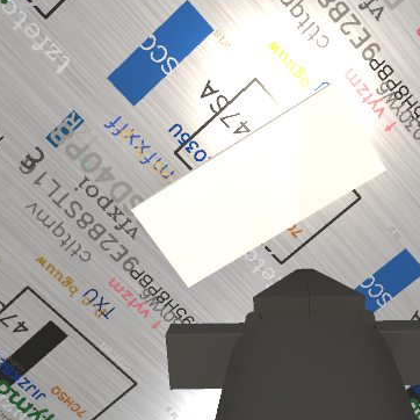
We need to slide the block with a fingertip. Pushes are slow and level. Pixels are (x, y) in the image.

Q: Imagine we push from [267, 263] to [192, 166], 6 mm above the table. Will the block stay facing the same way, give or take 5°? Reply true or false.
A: false

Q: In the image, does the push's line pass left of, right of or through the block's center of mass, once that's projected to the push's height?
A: Left of it

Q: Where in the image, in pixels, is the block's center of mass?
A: [260, 182]

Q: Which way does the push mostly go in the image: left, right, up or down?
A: up
